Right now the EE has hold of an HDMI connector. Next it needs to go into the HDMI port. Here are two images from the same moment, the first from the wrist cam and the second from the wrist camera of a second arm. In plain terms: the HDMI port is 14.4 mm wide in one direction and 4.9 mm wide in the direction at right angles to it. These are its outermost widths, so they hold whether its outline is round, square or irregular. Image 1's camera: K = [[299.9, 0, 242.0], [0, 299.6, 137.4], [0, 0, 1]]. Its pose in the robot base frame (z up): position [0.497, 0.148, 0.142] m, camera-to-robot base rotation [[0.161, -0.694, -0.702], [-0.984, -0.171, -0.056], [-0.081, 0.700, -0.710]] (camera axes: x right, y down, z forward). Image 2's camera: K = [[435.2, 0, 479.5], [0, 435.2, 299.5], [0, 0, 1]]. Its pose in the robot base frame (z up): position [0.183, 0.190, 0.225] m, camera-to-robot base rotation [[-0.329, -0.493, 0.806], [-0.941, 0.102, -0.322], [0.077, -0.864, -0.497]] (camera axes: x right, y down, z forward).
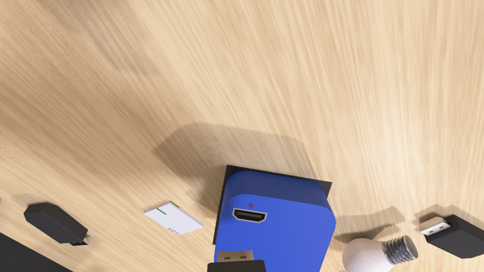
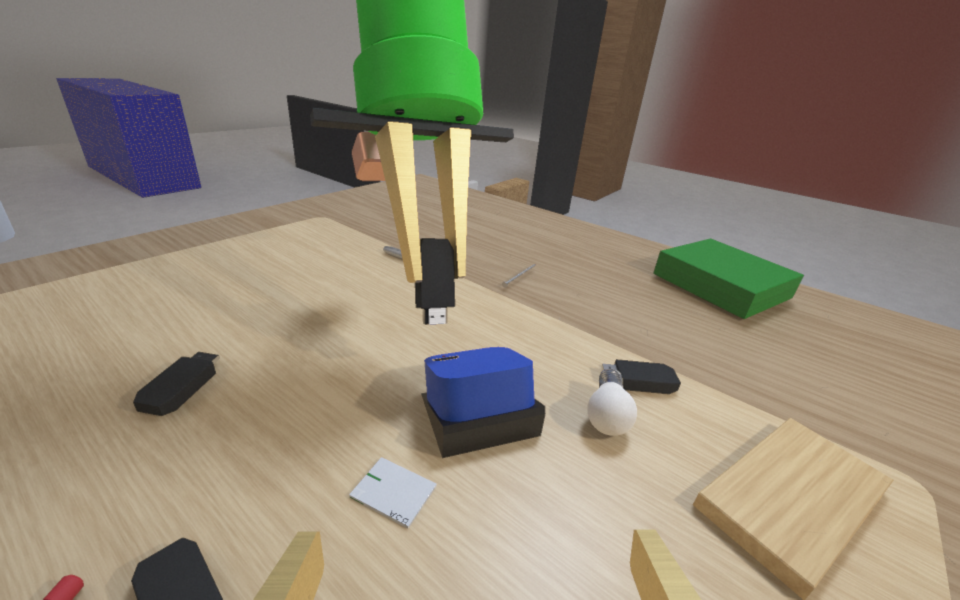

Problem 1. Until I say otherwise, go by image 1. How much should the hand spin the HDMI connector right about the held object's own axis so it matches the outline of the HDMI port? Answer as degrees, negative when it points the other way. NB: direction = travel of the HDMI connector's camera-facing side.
+11
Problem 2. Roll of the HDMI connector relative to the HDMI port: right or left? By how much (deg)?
left, 11°
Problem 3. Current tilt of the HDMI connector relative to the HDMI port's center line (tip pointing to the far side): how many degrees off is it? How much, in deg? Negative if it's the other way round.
+5
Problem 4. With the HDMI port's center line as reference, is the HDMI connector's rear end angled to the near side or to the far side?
near side
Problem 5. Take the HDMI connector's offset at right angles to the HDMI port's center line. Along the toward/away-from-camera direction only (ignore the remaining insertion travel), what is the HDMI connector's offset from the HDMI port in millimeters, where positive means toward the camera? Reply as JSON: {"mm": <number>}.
{"mm": -3.2}
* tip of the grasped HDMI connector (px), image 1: (234, 255)
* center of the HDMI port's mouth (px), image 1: (249, 215)
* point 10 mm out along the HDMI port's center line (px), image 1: (249, 229)
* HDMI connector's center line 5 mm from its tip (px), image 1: (235, 264)
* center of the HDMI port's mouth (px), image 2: (446, 358)
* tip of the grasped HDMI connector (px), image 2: (436, 324)
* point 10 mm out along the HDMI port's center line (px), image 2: (444, 341)
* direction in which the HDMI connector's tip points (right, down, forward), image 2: [0.03, 1.00, 0.02]
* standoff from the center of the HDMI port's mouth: 21.8 mm
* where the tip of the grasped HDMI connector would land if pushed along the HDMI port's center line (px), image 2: (438, 361)
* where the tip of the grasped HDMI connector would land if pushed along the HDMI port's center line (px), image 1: (236, 221)
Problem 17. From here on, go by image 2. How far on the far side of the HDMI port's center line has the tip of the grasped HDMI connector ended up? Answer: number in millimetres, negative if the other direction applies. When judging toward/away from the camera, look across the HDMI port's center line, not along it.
-5.3
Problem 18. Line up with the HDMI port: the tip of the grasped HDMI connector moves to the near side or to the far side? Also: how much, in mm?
far side, 5.3 mm
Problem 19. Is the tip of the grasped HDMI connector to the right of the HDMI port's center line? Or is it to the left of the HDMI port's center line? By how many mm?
left, 4.2 mm
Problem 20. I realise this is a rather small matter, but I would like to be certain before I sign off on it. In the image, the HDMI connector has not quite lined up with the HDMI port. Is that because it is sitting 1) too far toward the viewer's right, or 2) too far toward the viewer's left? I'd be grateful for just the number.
2
